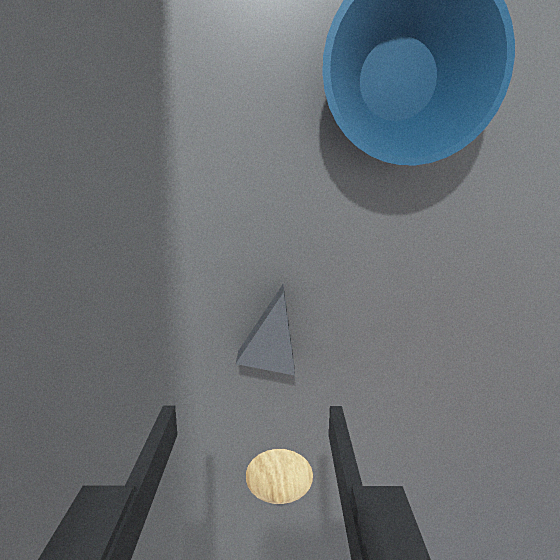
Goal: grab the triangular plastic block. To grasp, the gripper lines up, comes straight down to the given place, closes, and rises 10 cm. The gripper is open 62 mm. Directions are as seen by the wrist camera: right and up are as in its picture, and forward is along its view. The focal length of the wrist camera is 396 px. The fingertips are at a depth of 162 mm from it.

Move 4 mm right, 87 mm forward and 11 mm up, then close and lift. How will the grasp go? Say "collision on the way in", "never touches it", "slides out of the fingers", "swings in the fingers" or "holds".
holds

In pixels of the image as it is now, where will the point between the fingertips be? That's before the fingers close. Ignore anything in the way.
(268, 352)
